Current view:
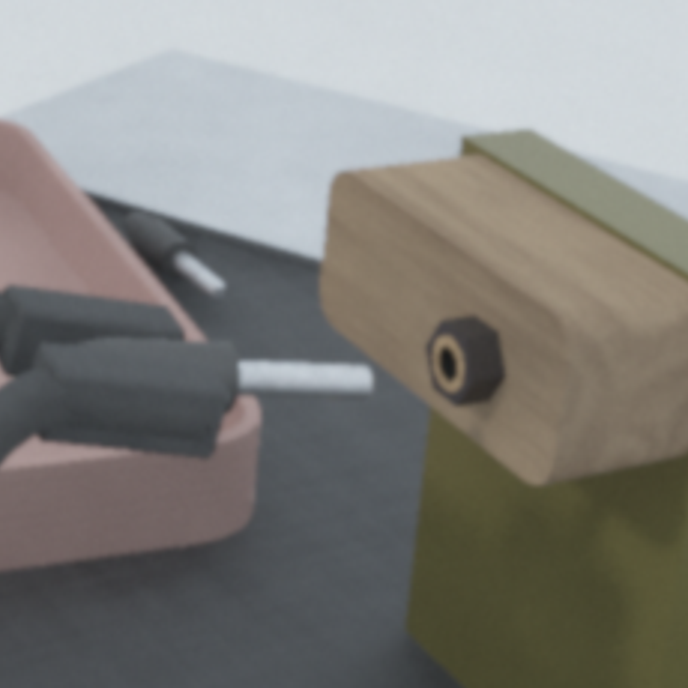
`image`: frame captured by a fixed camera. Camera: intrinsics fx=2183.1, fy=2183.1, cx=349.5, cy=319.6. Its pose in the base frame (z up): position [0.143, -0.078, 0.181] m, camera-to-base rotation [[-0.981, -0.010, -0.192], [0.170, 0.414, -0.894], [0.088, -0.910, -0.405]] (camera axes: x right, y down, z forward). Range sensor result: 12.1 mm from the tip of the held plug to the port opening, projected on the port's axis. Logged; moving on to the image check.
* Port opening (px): (448, 363)
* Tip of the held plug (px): (368, 383)
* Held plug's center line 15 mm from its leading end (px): (251, 379)
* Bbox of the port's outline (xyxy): [438, 345, 458, 382]
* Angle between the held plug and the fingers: 5°
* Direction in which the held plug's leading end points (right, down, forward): [0.91, 0.04, 0.41]
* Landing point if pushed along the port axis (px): (453, 368)
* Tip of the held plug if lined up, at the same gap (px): (363, 378)
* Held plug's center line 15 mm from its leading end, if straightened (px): (257, 402)

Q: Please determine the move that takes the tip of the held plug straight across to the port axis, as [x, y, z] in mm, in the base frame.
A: [0.4, -1.2, 0.1]

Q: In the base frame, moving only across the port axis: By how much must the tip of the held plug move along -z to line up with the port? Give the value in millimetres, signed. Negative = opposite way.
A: -0.1

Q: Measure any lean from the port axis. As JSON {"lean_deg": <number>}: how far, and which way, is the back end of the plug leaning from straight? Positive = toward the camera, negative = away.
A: {"lean_deg": -5}

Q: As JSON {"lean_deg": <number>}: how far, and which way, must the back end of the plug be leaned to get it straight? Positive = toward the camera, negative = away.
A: {"lean_deg": 5}

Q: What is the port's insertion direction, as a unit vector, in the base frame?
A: [-0.94, -0.34, 0.00]

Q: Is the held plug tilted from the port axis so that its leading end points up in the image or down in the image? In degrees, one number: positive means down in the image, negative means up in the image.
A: 11

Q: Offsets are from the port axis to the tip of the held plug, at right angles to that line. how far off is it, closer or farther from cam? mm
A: closer, 1.1 mm

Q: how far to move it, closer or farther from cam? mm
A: farther, 1.1 mm
